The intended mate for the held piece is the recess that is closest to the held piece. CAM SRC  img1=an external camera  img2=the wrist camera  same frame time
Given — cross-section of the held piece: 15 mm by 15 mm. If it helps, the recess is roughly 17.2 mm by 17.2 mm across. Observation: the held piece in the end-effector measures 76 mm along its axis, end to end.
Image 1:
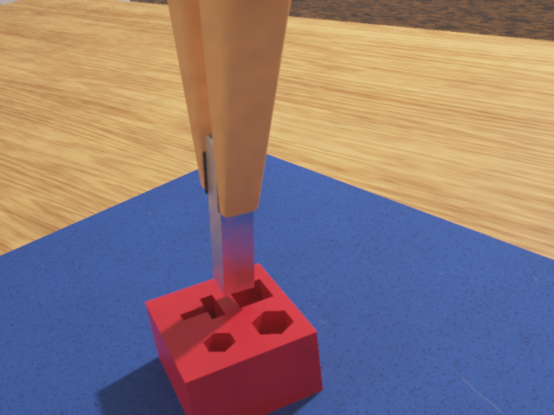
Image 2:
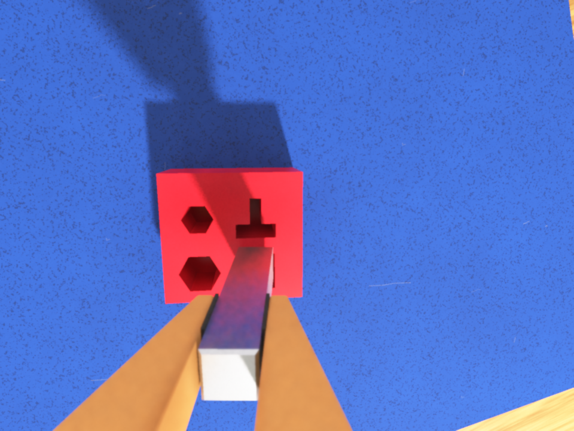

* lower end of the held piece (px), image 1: [233, 283]
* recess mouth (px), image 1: [250, 293]
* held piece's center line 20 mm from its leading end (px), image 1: [232, 249]
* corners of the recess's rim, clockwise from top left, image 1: [227, 290], [259, 278], [273, 296], [240, 308]
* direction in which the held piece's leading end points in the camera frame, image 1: [-0.01, 0.84, 0.55]
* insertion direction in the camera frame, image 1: [0.10, 0.87, 0.48]
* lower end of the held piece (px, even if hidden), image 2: [256, 262]
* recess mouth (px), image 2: [256, 271]
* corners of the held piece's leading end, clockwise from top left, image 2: [241, 248], [270, 248], [271, 275], [242, 275]
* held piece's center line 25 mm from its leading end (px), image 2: [250, 286]
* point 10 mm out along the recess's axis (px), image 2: [257, 279]
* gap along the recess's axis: 8.8 mm
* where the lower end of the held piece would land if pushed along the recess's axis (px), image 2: [255, 256]
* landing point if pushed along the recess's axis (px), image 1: [236, 298]
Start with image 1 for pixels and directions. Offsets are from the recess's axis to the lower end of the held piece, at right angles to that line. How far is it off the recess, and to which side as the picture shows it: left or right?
7.1 mm to the left
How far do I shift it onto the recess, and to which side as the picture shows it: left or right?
7.1 mm to the right
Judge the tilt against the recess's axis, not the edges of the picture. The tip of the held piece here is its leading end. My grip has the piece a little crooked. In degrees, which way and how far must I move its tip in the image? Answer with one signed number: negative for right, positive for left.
-5.9°
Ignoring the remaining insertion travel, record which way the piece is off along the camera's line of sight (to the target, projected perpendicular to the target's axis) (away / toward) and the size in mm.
Toward, 2.5 mm
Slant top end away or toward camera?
away
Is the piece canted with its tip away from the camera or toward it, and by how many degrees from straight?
Tip away from the camera, 5.5°
